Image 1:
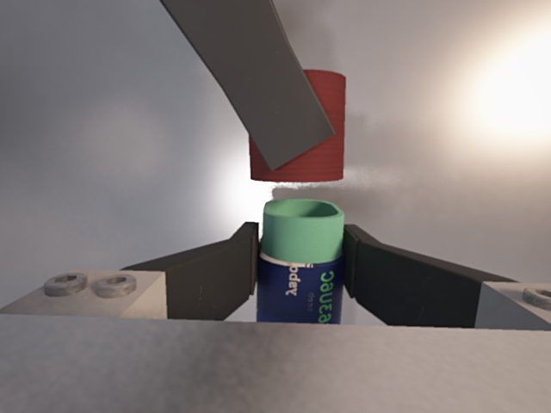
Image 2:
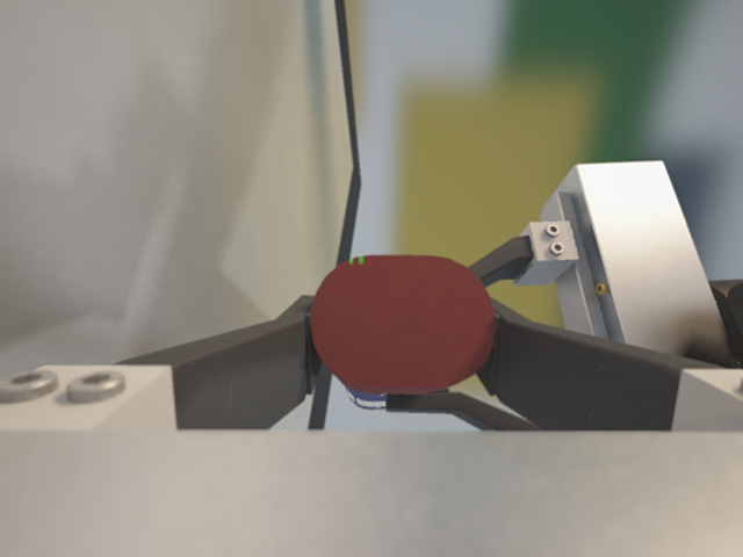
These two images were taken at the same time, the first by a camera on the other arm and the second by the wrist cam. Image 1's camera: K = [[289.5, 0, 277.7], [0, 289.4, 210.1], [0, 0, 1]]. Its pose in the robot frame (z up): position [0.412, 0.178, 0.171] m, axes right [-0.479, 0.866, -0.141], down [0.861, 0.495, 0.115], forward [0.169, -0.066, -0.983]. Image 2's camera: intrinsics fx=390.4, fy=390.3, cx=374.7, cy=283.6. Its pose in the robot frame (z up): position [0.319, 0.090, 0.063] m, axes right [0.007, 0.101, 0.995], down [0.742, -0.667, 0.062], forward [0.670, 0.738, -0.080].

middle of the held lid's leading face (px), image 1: (296, 177)
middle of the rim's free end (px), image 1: (301, 207)
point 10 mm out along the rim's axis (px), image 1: (302, 181)
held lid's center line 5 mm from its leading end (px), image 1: (296, 163)
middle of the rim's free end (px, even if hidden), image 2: (393, 341)
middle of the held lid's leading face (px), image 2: (394, 340)
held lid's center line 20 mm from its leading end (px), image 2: (399, 327)
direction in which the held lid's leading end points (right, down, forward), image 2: [-0.02, 0.32, 0.95]
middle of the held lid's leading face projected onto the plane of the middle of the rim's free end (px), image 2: (392, 348)
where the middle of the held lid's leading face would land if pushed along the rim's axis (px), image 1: (294, 206)
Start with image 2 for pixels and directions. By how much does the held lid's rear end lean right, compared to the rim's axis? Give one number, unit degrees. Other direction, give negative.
0
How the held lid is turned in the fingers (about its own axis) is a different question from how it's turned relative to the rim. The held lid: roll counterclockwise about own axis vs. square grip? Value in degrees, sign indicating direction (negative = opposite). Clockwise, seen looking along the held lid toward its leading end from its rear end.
0
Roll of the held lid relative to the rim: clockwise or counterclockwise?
clockwise
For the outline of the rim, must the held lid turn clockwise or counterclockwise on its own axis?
counterclockwise
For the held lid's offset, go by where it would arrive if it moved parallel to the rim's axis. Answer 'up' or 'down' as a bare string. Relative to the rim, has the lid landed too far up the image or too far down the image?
down
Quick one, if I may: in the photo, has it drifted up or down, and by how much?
Down, 2.5 mm
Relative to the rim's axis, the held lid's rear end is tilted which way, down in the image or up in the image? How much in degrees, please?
3° down
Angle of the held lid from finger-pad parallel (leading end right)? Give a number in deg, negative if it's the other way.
0
